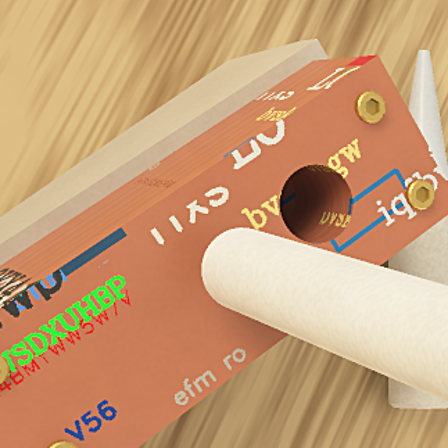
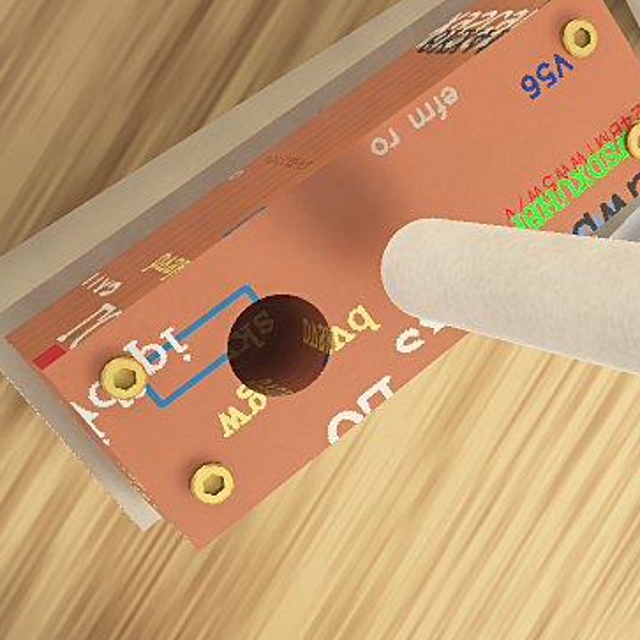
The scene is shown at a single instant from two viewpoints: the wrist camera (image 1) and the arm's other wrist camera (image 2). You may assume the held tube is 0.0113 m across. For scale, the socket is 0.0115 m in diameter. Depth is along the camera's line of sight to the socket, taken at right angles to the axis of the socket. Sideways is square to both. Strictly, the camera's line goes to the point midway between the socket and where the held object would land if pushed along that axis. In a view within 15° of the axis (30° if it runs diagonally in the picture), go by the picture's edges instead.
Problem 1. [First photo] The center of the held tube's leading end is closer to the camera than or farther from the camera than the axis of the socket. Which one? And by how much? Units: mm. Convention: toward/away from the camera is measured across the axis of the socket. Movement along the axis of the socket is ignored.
12.8 mm closer
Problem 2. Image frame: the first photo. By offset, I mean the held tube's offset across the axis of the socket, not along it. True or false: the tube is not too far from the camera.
True
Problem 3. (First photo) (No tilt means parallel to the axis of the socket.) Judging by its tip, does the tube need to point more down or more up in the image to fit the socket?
down
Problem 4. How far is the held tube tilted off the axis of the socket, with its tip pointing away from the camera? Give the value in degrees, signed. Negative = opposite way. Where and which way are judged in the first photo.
-1
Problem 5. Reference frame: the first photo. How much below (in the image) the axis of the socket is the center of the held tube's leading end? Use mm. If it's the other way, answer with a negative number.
+10.9
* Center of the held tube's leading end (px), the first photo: (242, 269)
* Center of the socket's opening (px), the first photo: (316, 204)
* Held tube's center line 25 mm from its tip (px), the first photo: (320, 297)
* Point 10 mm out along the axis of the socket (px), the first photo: (346, 207)
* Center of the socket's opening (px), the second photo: (280, 345)
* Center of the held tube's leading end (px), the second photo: (430, 268)
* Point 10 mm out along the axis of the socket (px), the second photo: (308, 359)
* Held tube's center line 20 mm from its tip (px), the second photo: (502, 282)
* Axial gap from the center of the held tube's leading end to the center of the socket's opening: 8.2 mm
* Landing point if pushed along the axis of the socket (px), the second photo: (403, 260)
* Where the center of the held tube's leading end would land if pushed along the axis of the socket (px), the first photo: (221, 263)
